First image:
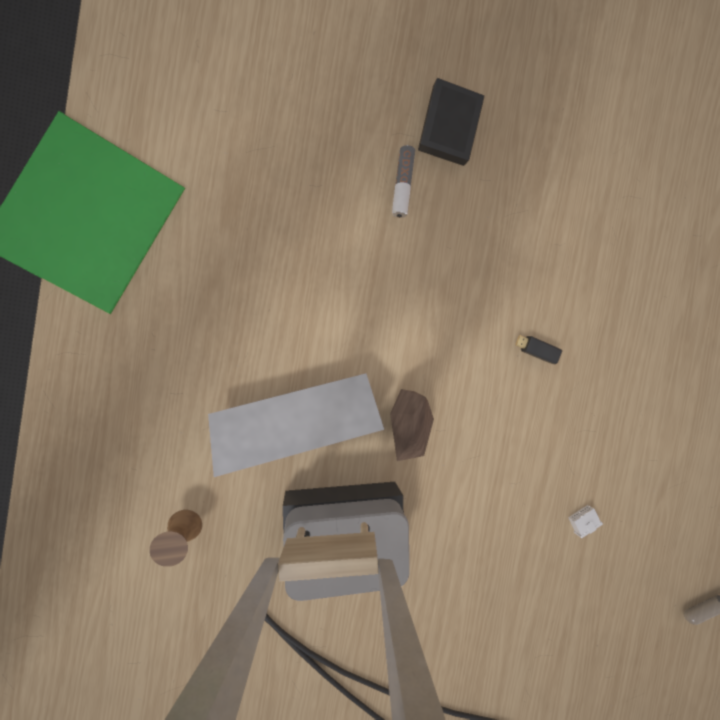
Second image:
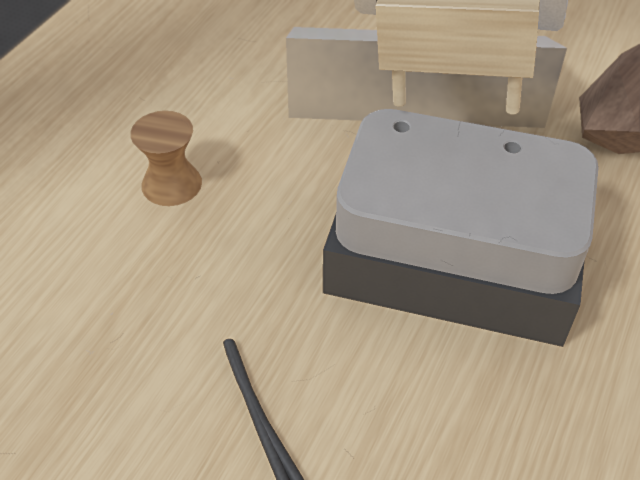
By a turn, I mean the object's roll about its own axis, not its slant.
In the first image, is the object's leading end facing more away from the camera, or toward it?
away
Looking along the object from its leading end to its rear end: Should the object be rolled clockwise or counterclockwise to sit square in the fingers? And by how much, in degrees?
counterclockwise, 5.1°
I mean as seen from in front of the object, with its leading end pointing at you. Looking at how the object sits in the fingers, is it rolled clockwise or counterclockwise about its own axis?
clockwise
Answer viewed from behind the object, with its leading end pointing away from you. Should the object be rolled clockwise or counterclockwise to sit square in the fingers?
clockwise
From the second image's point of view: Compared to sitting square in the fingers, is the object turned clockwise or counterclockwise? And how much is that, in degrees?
counterclockwise, 5.1°
